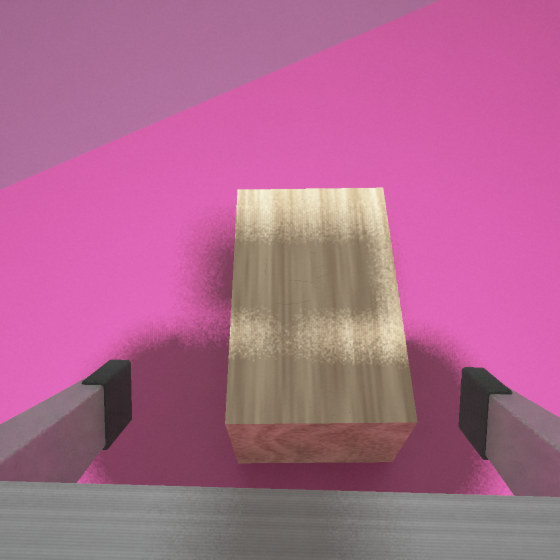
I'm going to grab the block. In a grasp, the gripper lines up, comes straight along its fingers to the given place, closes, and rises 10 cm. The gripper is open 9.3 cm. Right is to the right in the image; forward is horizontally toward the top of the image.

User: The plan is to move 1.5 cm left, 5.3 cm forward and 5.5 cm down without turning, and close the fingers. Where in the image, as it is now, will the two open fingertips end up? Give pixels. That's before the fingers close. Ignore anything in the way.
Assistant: [148, 318] and [366, 322]

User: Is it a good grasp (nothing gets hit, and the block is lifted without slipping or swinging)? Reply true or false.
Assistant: false
